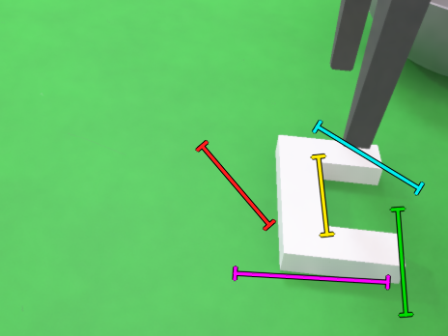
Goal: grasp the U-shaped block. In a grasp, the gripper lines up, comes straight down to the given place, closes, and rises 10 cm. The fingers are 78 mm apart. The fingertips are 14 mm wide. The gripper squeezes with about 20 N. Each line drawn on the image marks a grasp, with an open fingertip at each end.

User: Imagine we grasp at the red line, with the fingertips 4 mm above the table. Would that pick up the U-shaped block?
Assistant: No
